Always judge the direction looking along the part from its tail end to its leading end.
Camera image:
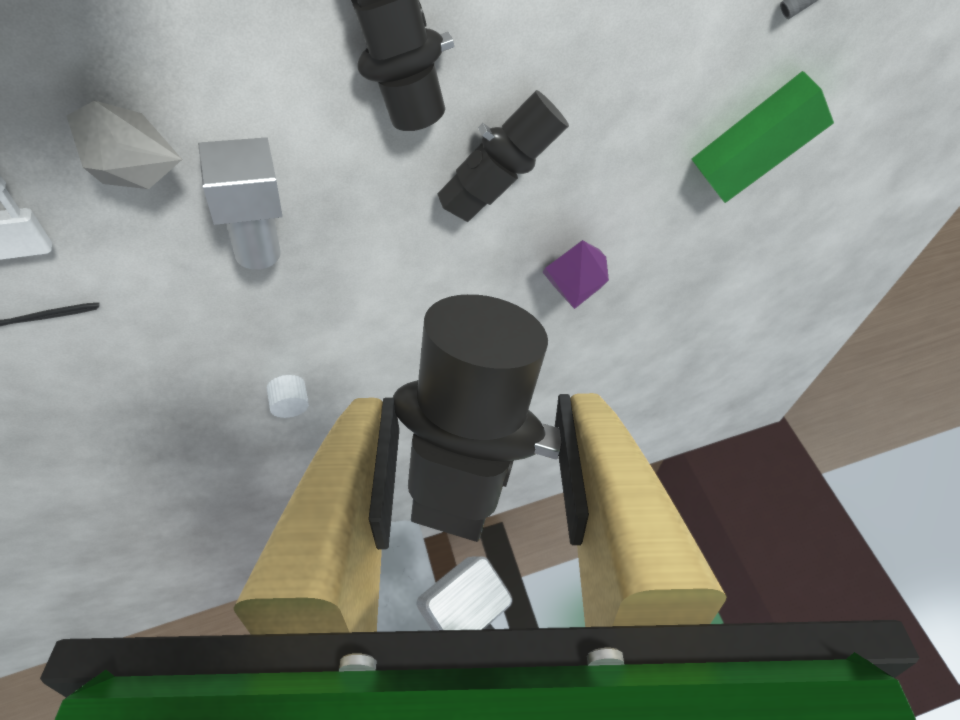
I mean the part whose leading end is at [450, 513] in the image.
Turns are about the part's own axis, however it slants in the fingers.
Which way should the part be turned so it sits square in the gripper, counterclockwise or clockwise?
counterclockwise
